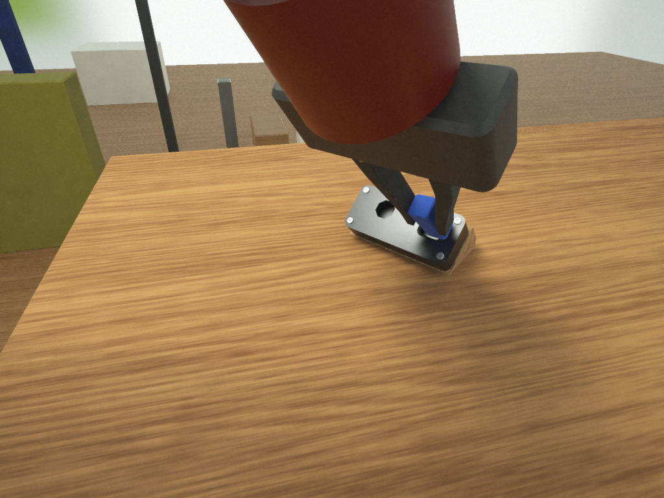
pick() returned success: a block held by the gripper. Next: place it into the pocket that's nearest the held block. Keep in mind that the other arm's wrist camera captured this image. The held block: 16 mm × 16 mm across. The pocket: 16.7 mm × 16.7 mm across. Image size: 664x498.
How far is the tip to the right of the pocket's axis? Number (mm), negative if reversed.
4.4
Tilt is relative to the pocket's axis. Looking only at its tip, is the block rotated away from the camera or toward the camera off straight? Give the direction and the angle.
Toward the camera, 6°
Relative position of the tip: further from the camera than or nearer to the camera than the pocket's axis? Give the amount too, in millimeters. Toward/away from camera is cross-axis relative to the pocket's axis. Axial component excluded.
nearer, 5.7 mm
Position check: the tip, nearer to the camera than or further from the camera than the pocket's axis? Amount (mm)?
nearer, 5.7 mm
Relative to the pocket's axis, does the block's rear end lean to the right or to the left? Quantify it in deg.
left, 7°
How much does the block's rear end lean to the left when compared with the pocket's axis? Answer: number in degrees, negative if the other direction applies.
7
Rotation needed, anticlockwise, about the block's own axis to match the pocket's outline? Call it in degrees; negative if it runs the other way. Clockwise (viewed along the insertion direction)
-2
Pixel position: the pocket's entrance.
(432,226)
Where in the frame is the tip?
(440,228)
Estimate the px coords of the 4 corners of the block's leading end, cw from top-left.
(436,217), (453,222), (445,239), (428,234)
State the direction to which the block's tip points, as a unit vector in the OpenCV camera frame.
[0.54, 0.36, 0.76]
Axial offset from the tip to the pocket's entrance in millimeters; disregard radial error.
2.7 mm
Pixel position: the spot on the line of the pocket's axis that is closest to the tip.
(432,225)
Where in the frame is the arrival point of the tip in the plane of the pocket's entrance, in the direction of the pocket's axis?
(441,229)
